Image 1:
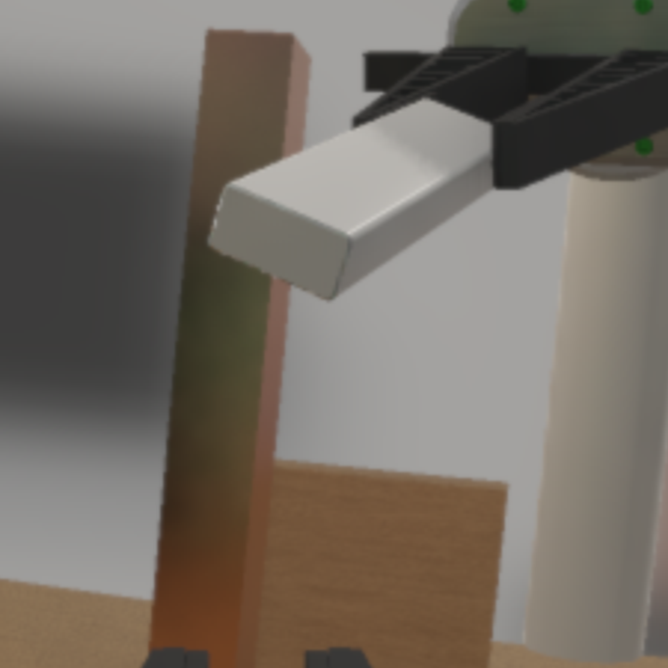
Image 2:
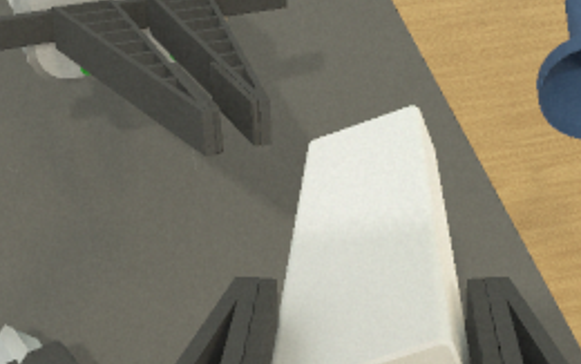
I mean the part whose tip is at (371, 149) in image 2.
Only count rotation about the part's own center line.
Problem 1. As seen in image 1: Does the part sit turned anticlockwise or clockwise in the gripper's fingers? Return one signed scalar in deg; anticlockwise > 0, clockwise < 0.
-20
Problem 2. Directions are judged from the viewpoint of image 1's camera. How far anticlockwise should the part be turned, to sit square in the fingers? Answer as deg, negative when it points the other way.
+20
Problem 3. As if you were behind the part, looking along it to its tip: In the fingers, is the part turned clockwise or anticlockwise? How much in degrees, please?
anticlockwise, 20 degrees
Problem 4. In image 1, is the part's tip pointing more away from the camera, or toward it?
toward
